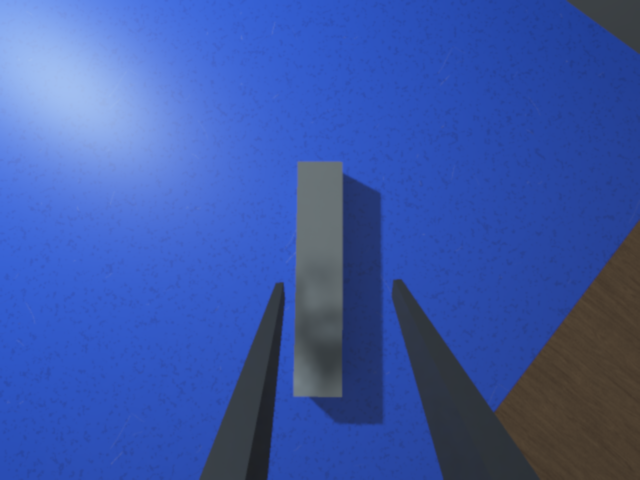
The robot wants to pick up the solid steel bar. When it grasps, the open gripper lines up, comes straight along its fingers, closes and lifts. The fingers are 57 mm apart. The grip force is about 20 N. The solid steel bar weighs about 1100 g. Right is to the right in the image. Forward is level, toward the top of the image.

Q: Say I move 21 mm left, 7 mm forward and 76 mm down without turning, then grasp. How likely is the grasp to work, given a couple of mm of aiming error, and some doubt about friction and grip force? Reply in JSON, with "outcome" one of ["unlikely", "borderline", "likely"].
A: {"outcome": "borderline"}

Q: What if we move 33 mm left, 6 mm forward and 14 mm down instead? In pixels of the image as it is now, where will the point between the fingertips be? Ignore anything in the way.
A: [280, 277]

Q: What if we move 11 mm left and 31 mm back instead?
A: [318, 348]

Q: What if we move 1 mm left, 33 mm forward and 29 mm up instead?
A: [340, 216]

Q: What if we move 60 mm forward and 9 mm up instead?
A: [338, 173]

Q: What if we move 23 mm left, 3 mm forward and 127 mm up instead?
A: [207, 320]

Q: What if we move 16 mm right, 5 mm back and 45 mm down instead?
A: [357, 292]

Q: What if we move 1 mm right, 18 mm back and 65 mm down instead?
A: [335, 308]

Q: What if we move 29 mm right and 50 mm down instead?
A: [375, 284]
